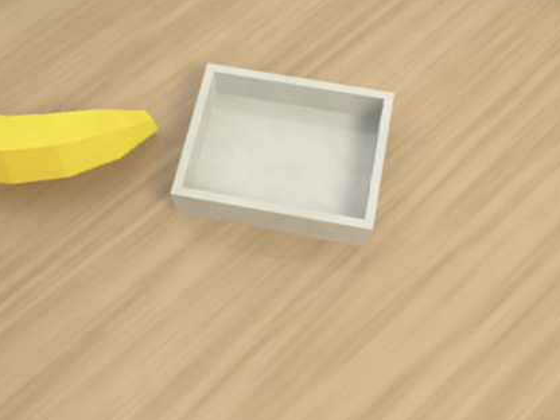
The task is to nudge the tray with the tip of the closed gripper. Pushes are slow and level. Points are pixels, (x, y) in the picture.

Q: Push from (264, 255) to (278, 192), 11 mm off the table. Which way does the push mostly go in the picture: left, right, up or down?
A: up

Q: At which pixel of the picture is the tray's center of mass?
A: (285, 156)

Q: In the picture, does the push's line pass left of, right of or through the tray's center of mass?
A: Through it

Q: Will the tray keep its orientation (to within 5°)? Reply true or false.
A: true
